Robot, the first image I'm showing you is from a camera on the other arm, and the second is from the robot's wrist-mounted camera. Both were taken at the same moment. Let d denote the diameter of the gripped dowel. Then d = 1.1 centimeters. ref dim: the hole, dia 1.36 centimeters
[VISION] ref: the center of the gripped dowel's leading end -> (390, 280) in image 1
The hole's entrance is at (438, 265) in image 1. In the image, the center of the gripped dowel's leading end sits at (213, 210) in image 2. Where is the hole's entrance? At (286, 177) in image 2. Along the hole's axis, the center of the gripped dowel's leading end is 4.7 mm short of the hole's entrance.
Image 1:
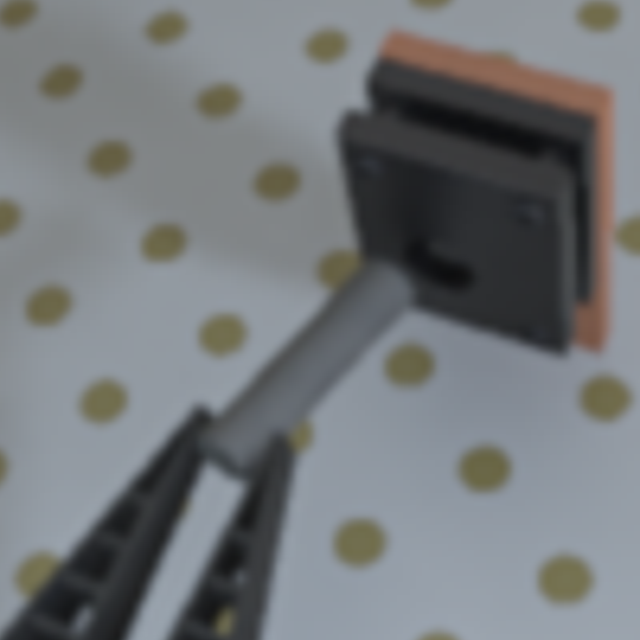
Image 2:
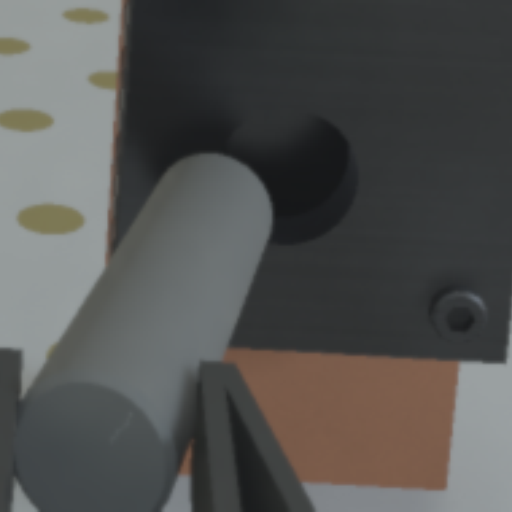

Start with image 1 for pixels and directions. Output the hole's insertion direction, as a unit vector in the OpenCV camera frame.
[0.37, -0.81, 0.46]
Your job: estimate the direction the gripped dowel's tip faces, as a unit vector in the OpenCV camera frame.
[0.58, -0.68, 0.45]
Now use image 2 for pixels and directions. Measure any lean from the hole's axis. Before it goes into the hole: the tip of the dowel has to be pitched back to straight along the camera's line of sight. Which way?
Toward the lens
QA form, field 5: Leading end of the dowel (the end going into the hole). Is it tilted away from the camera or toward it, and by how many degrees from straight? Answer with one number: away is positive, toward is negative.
8°
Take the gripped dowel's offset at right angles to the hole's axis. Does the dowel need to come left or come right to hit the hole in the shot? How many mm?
Right, 7.3 mm
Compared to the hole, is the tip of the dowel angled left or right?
Right.
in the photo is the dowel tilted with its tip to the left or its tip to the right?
right
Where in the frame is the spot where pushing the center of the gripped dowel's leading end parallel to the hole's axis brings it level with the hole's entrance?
(210, 188)
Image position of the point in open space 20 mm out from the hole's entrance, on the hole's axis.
(313, 281)
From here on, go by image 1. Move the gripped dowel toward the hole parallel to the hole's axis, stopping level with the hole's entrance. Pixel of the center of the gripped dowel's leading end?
(401, 259)
